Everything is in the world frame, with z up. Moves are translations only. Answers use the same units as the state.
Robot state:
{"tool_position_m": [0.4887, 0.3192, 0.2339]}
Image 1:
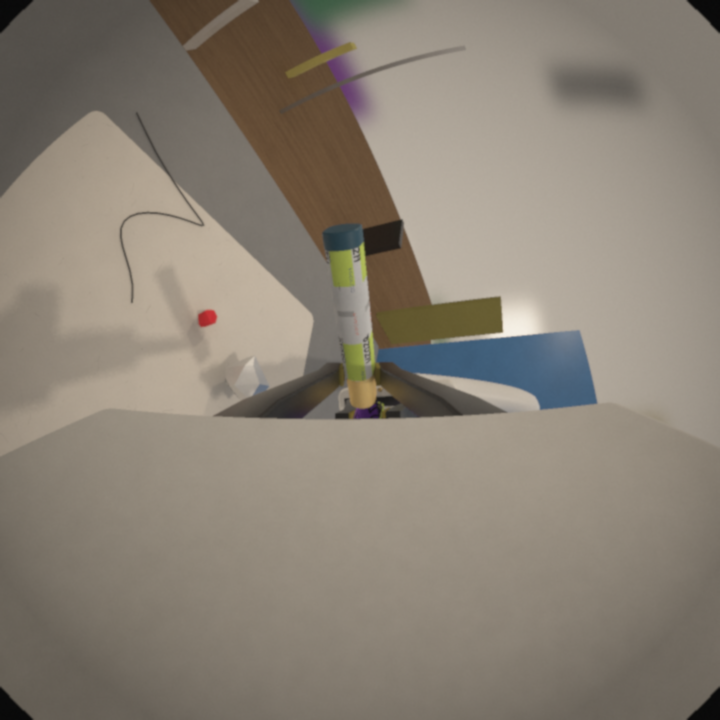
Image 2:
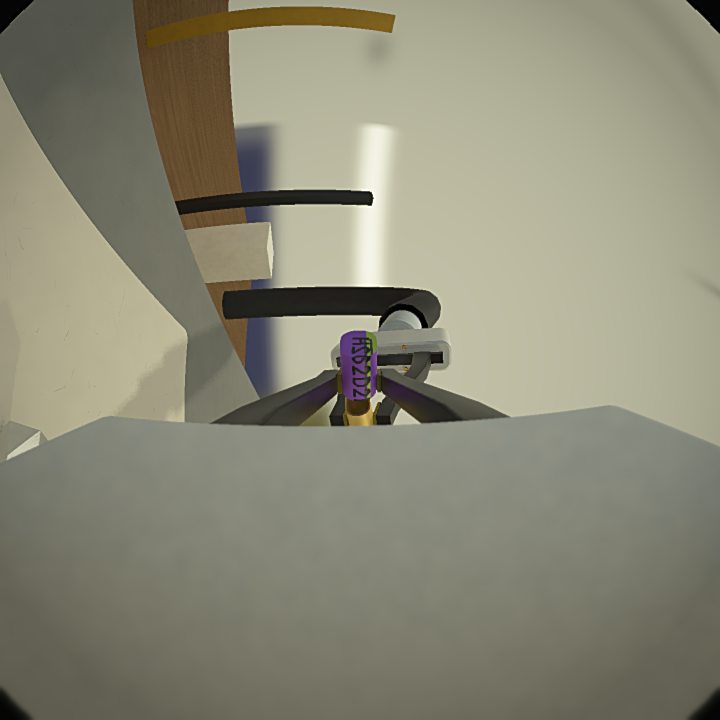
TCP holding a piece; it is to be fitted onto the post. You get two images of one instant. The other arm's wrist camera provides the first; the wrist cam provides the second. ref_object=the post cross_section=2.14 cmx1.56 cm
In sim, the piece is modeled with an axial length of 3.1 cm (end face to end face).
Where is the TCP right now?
[0.4887, 0.3192, 0.2339]
